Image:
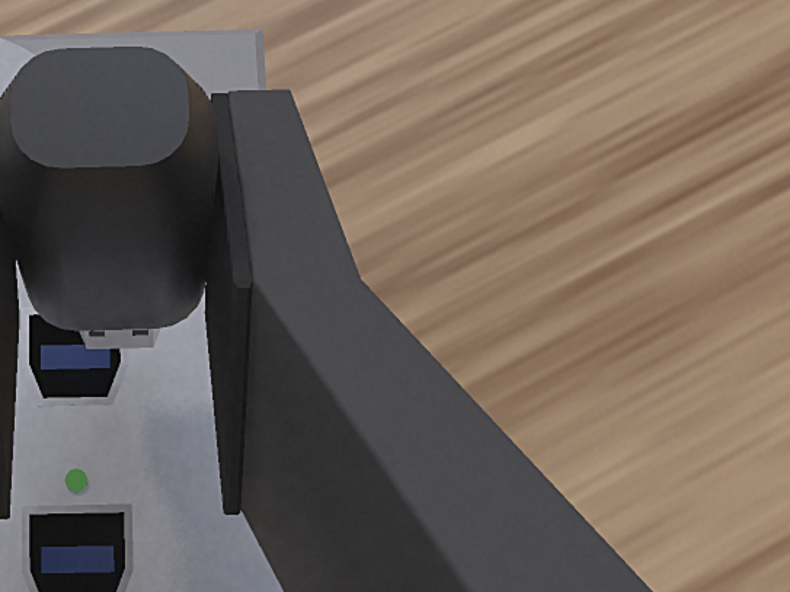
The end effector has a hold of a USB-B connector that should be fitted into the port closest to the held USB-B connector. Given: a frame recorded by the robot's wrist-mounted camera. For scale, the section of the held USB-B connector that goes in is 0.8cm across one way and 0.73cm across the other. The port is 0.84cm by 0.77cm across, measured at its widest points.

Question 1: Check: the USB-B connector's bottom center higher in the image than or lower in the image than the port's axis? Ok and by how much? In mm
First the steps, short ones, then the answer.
Bottom at [119, 306], port at [74, 355]
Gap along the axis ≈ 12.3 mm
Pushed straight in, it lands at [120, 334]
Its miss has a component of 20.5 px toward the top of the picture
Scale that way ≈ 10.81 px/mm
Offset = 20.5 / 10.81 = 1.9 mm
Final answer: 1.9 mm higher

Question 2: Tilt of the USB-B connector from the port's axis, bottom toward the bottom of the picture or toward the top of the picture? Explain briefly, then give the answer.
Bottom at [119, 306]
30 mm back along its center line: [108, 193]
If it were straight, that would be at [115, 211]
The difference has a component of 18.0 px toward the top of the picture
At about 14.51 px/mm, that's 18.0 / 14.51 = 1.2 mm
Its back end leans asin(1.2 / 30) = 2° that way, so its bottom points toward the bottom of the picture
Final answer: down
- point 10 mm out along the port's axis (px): [70, 334]
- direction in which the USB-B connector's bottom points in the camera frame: [0.04, 0.41, 0.91]
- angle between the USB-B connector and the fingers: 59 degrees
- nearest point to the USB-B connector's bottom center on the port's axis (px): [69, 329]
